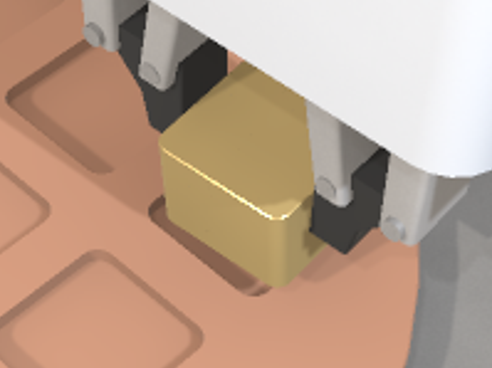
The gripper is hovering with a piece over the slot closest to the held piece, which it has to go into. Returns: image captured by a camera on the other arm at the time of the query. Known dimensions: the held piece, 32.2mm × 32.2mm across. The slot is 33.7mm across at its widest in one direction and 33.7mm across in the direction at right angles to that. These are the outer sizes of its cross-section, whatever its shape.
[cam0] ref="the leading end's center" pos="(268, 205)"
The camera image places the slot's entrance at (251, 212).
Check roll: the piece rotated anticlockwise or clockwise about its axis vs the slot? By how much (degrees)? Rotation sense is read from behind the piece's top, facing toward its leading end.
anticlockwise, 4°
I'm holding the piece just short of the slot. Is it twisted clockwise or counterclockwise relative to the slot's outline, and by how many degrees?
Counterclockwise, 4 degrees.
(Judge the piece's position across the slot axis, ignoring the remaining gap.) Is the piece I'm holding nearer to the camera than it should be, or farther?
It's nearer than it should be.
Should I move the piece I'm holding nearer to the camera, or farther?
I should move it farther.
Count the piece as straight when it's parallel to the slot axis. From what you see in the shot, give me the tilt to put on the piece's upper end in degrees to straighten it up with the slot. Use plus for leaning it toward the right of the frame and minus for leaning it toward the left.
3°
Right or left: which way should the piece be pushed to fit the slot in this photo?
It should be pushed to the left.
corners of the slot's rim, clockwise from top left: (139, 211), (249, 128), (362, 213), (253, 303)
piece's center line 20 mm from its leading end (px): (267, 140)
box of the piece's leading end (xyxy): [160, 123, 376, 293]
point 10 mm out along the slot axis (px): (253, 181)
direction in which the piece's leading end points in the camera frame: [0.01, 0.50, 0.87]
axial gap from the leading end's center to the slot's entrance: 6 mm
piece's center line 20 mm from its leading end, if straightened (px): (273, 139)
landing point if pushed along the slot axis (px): (267, 223)
